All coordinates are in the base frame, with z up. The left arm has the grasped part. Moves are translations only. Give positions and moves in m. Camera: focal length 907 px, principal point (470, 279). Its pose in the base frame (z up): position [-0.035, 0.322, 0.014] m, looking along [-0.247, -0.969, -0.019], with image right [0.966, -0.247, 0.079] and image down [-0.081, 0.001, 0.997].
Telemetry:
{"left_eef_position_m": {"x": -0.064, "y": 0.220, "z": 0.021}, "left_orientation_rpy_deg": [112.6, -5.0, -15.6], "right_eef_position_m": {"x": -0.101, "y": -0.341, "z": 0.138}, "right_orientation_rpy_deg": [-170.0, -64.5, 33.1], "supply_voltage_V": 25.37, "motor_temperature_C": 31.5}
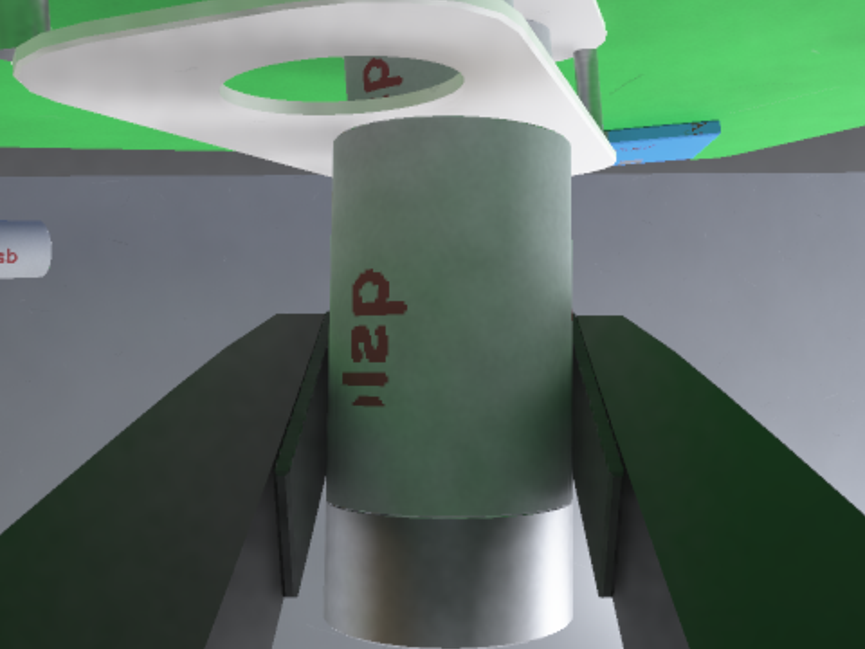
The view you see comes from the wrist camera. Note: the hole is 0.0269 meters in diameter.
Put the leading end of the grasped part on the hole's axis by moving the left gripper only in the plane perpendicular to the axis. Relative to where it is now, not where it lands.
{"x": -0.011, "y": 0.002, "z": 0.000}
